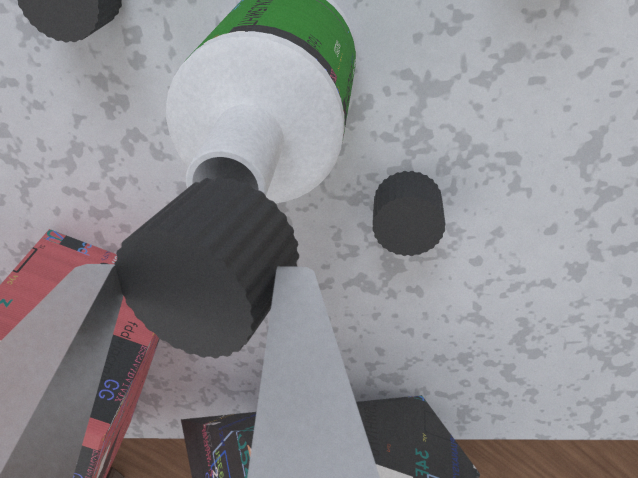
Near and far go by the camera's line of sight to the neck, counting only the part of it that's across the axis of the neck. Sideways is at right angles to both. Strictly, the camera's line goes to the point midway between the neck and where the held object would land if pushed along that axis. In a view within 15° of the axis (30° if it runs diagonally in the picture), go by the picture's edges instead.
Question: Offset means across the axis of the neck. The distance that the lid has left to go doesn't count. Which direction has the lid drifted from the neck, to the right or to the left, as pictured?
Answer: It has drifted to the right.
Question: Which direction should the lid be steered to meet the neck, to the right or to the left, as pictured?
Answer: It should be steered to the left.
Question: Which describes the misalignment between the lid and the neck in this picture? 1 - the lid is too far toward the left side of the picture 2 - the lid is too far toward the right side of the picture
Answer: 2
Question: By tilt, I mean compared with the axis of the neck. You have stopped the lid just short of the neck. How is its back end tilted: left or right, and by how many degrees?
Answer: Left, 14°
